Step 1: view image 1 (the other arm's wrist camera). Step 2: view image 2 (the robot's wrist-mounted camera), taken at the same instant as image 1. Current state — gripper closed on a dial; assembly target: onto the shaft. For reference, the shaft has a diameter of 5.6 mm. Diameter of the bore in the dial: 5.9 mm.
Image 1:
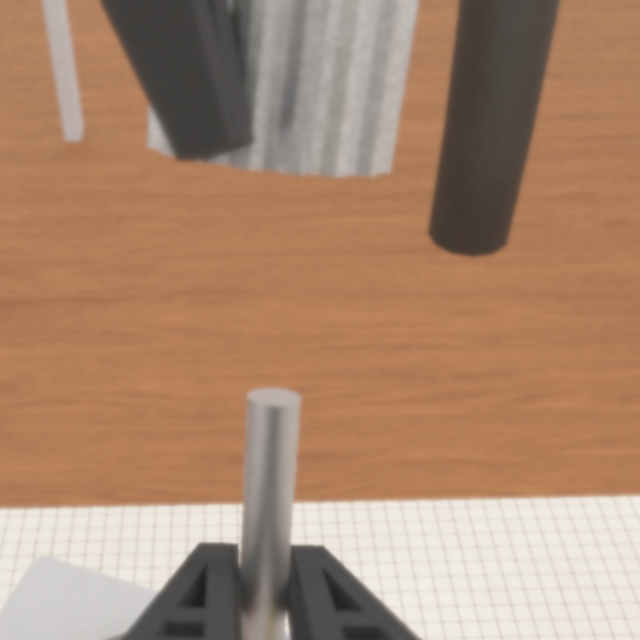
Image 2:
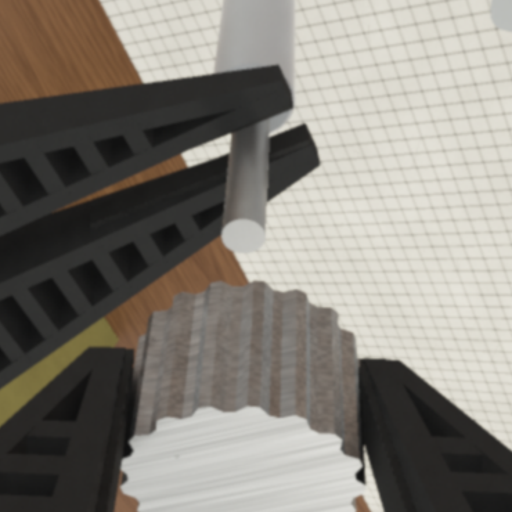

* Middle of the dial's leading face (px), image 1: (268, 156)
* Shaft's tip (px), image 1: (273, 396)
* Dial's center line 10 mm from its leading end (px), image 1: (280, 44)
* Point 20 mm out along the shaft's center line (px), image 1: (284, 202)
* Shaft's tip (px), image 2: (243, 236)
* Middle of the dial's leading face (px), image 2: (247, 358)
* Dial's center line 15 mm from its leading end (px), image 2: (241, 476)
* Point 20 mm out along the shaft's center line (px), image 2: (236, 346)
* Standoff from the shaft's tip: 24.1 mm
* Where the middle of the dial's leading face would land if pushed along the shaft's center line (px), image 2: (255, 222)
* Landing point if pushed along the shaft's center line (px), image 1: (257, 389)
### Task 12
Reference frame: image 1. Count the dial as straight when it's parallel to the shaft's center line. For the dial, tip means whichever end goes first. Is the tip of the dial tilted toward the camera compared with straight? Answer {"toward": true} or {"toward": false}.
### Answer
{"toward": false}
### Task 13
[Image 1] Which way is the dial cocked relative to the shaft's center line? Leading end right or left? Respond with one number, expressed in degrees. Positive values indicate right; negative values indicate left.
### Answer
-4
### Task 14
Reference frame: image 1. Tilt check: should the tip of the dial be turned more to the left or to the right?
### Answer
right
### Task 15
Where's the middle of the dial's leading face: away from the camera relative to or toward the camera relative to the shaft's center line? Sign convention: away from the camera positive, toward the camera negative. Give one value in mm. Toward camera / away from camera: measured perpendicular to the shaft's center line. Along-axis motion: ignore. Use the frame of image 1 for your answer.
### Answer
2.2
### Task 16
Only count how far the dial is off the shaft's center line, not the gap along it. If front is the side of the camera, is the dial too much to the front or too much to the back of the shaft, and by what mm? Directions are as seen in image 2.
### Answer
Too much to the front, 2.5 mm.
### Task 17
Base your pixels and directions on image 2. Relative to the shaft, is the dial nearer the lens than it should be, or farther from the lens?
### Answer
Nearer
